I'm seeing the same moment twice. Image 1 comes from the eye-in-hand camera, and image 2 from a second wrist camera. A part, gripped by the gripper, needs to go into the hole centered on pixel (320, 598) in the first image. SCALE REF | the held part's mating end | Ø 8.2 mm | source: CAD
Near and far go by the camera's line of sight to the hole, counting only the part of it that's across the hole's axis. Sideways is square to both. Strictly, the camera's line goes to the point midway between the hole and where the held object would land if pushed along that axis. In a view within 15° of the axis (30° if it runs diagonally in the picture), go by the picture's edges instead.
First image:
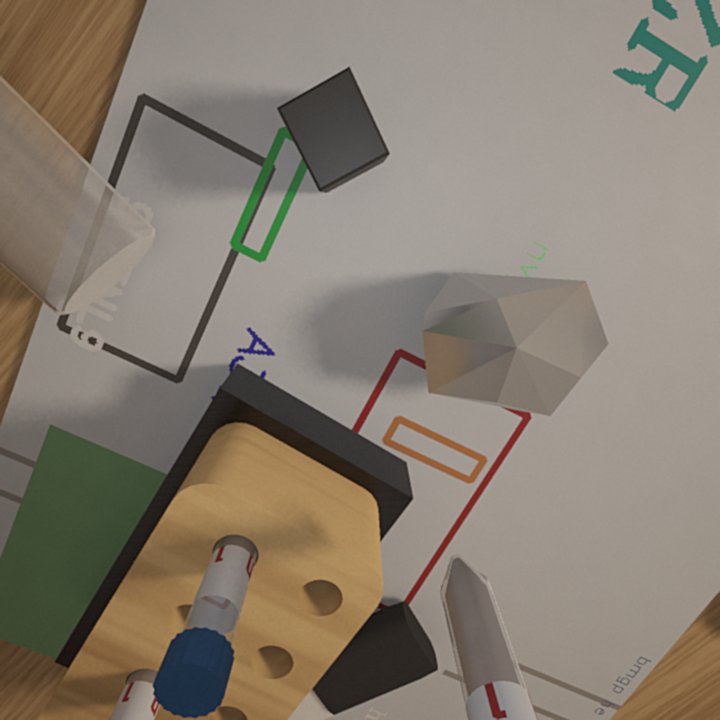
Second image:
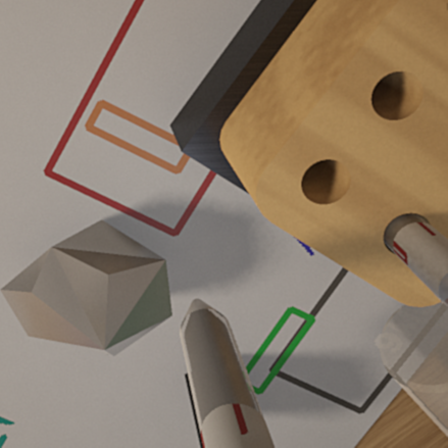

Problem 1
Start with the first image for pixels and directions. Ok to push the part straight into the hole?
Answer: No. Tilt the part's tail end 3° nearer to the camera, pivoting on its leading end. Move the part 26.1 mm to the left and 16.2 mm further from the camera. Then push it straight in.
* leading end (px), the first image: [456, 558]
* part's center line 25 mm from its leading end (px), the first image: [494, 692]
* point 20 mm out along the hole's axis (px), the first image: [312, 684]
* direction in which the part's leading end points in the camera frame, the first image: [-0.03, -0.34, 0.94]
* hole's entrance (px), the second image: [325, 182]
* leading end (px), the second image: [197, 303]
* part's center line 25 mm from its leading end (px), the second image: [230, 421]
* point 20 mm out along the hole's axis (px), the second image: [383, 240]
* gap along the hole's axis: 11.0 mm
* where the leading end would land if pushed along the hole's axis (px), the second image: [186, 266]
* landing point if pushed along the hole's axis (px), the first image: [446, 521]
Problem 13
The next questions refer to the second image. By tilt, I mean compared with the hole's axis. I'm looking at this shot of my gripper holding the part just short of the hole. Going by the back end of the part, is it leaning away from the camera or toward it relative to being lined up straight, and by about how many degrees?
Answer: Toward the camera, 3°
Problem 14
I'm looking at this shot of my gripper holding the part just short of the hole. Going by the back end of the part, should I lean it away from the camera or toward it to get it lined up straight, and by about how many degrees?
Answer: Away from the camera, 3°
